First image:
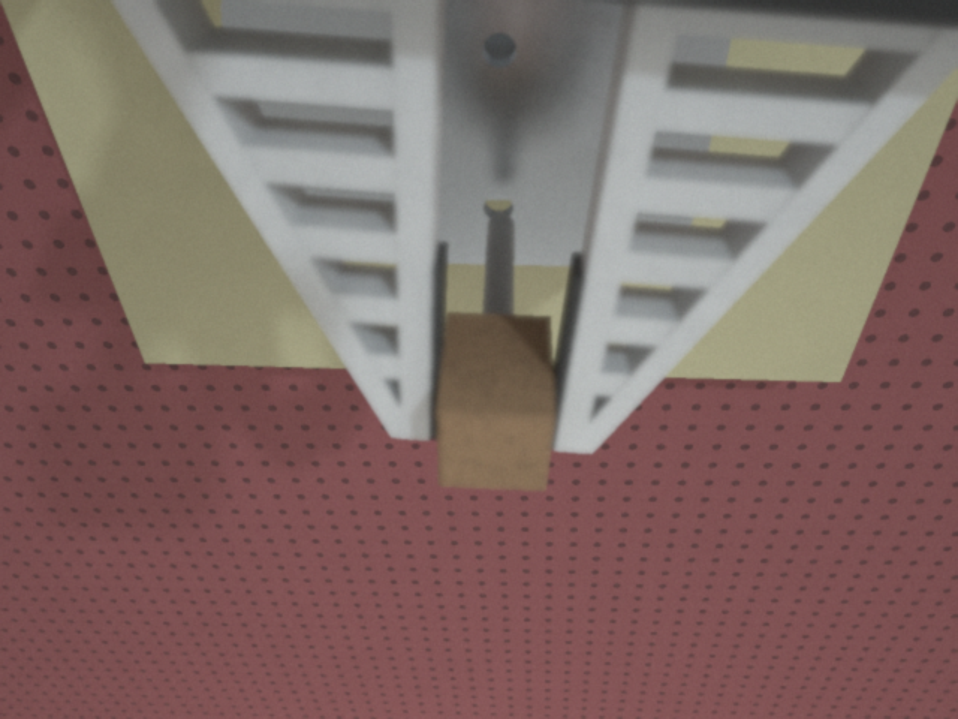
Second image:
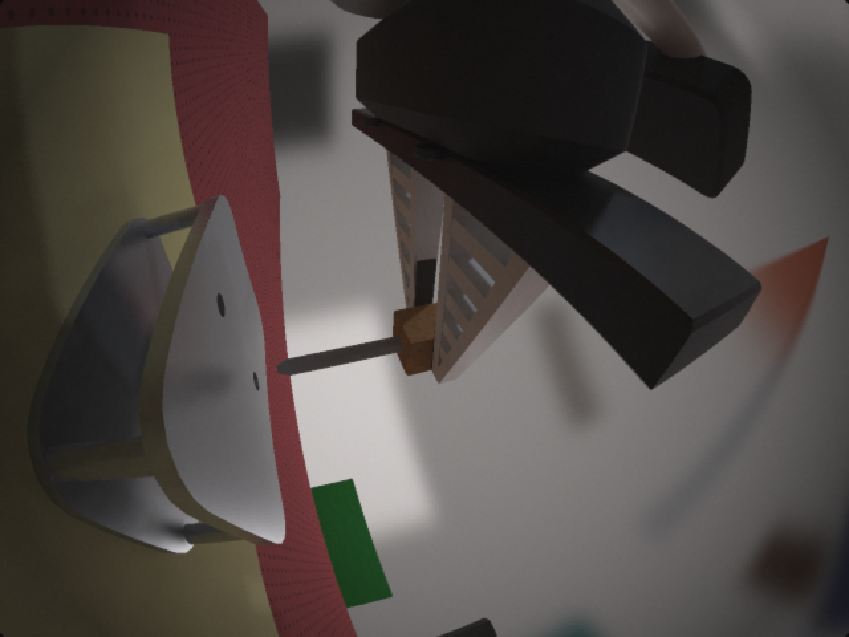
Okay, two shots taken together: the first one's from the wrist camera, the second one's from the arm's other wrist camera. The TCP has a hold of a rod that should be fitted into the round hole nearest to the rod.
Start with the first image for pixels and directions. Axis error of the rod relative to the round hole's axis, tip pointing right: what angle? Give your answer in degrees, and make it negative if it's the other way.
-1
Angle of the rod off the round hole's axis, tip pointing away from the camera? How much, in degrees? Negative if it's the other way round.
-1
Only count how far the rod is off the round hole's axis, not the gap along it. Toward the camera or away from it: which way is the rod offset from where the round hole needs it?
Toward
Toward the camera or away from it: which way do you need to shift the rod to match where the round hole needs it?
Away
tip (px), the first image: x=501, y=217
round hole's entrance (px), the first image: x=498, y=208
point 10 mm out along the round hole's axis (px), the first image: x=496, y=239
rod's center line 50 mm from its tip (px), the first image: x=493, y=455
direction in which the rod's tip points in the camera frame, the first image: [0.04, -0.67, 0.74]
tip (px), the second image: x=277, y=369
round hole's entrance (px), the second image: x=256, y=381
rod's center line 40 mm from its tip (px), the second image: x=426, y=337
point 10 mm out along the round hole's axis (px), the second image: x=292, y=373
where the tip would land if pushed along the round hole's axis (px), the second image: x=253, y=374
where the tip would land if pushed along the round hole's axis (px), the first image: x=502, y=197
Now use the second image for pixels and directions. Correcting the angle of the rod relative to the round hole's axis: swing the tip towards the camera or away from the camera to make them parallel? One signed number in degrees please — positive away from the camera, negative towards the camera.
1
